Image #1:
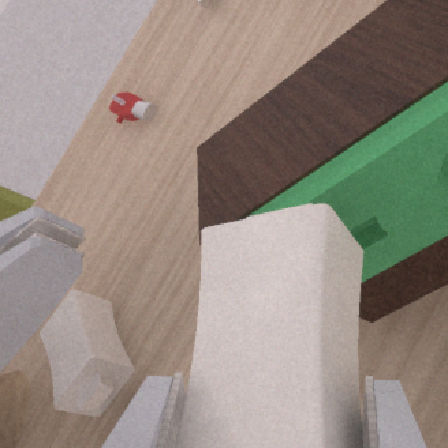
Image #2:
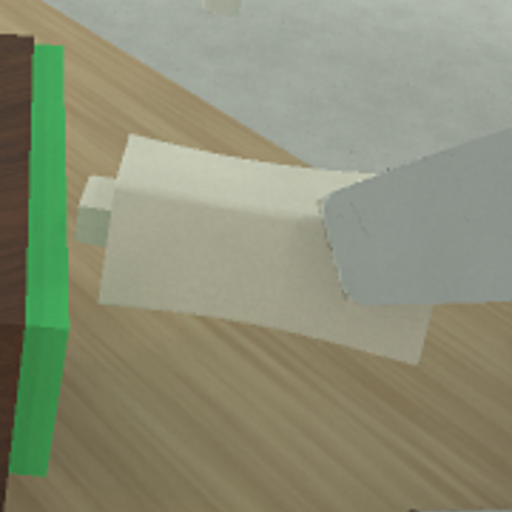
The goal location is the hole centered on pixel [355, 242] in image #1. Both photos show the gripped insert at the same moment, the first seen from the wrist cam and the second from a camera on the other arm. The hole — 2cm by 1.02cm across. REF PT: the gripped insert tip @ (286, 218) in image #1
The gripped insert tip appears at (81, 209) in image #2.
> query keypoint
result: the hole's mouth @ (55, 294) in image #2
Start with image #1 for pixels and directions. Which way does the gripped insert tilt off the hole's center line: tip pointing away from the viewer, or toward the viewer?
Toward
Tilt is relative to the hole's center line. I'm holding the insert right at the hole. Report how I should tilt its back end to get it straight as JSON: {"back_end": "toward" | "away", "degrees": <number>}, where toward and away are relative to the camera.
{"back_end": "toward", "degrees": 4}
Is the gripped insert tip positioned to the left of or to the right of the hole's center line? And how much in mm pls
Left, 16.1 mm
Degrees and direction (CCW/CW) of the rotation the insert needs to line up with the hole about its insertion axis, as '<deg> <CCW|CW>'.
17 CCW
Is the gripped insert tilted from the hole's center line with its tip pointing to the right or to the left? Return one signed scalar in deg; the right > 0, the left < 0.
10
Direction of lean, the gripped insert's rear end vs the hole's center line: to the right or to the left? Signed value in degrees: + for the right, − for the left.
-10
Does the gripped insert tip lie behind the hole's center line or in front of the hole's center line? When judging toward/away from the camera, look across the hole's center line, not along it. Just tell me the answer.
In front
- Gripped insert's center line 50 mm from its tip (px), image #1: (273, 441)
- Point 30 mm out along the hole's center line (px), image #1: (379, 346)
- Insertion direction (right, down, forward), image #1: [-0.15, -0.75, 0.64]
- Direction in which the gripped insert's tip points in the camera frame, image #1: [0.01, -0.81, 0.58]
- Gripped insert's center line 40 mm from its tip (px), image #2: (298, 246)
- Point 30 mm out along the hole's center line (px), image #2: (199, 307)
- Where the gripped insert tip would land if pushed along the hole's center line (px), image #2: (68, 208)
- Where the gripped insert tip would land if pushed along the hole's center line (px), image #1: (284, 209)
